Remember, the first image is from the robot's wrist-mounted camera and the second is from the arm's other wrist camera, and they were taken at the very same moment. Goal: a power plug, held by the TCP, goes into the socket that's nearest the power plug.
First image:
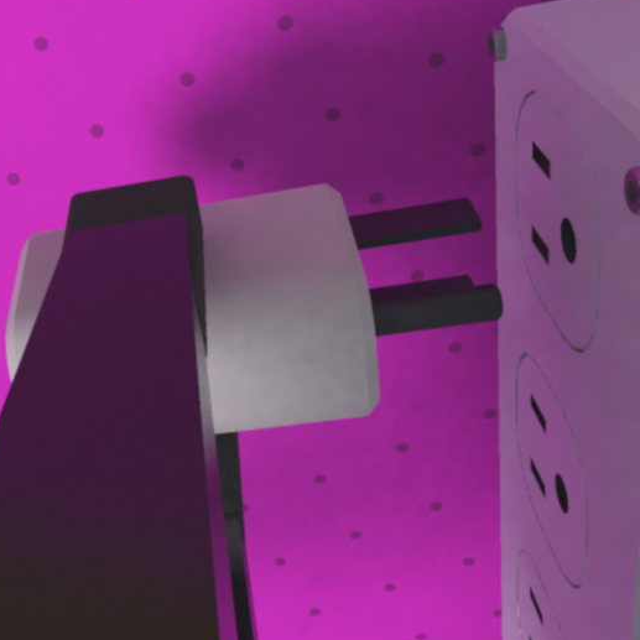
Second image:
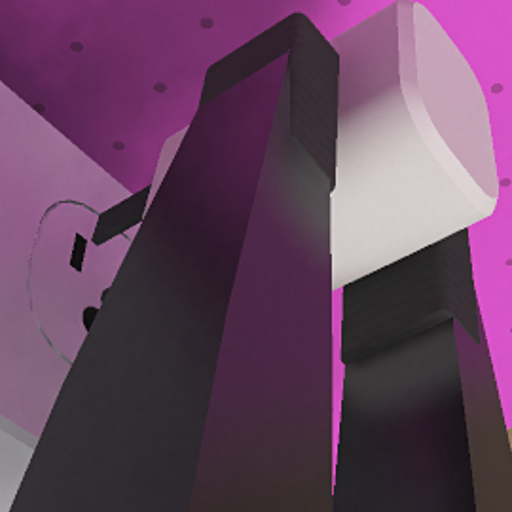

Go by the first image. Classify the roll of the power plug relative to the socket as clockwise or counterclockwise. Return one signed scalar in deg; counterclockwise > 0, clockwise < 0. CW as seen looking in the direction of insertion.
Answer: -5.5

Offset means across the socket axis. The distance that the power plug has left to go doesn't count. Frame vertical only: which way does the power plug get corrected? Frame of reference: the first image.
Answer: Toward the top

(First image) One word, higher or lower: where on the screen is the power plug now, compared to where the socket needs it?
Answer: lower

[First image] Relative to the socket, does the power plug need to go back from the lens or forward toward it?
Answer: Back from the lens, 1.0 mm.
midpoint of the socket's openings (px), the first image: x=553, y=220
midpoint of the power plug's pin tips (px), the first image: x=486, y=274
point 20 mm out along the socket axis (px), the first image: x=392, y=244
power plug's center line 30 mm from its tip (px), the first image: x=254, y=308
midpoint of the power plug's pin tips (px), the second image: x=117, y=277
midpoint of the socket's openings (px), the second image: x=100, y=295
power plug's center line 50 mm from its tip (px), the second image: x=381, y=135
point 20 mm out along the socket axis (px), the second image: x=189, y=249
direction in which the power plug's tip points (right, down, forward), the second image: [-0.77, 0.44, 0.46]
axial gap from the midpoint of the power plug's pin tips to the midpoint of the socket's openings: 9.1 mm
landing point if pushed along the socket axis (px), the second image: x=77, y=298
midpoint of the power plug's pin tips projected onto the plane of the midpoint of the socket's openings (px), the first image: x=561, y=263
